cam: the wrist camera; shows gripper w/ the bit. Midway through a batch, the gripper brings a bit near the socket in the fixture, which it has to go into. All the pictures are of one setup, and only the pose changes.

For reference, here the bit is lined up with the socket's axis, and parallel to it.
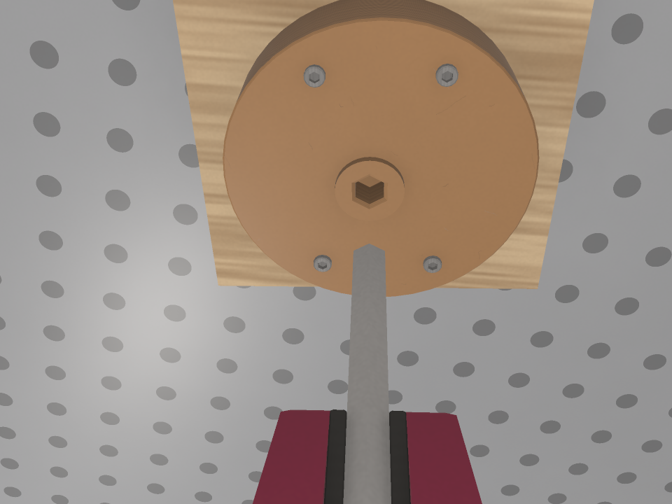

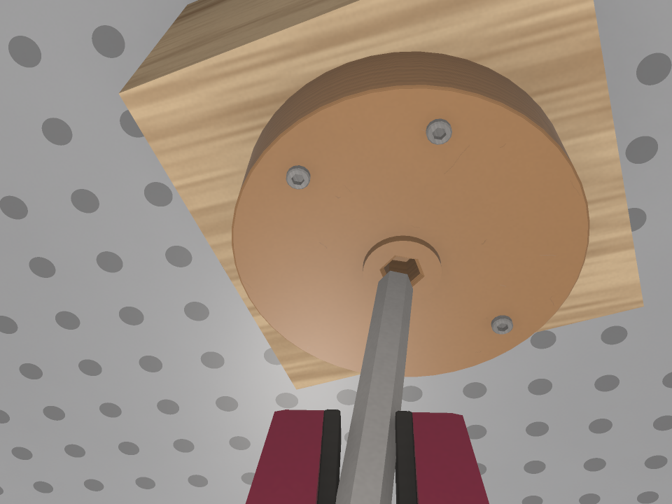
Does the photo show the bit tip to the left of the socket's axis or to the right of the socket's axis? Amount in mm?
left, 1.3 mm
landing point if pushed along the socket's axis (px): (395, 278)

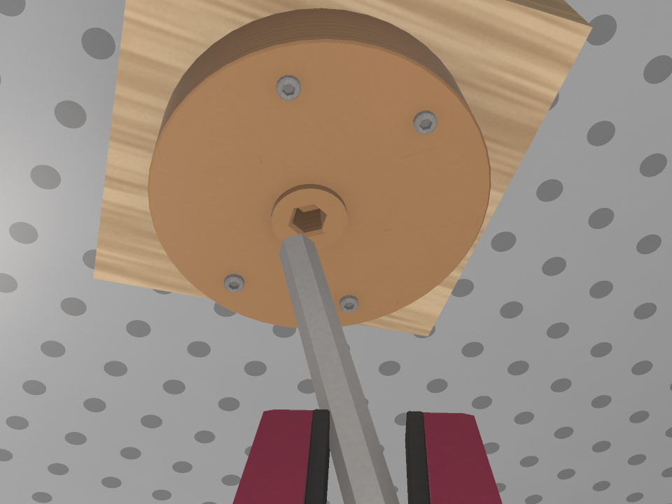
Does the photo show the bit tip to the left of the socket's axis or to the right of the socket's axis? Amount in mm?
left, 2.9 mm
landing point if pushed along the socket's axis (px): (294, 213)

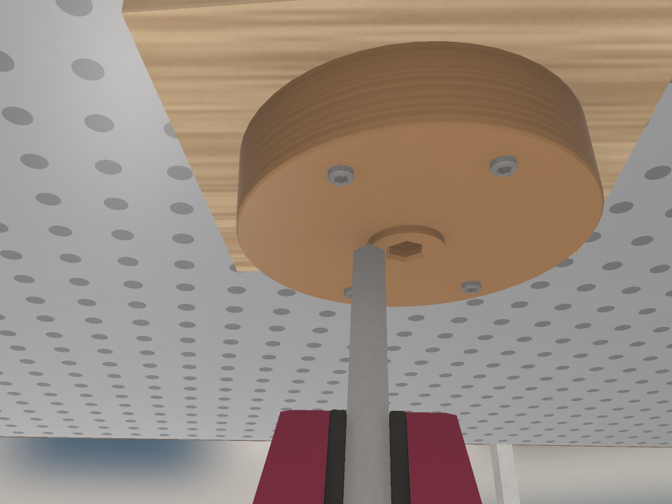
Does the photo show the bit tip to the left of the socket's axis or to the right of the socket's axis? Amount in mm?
left, 7.0 mm
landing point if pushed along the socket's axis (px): (368, 247)
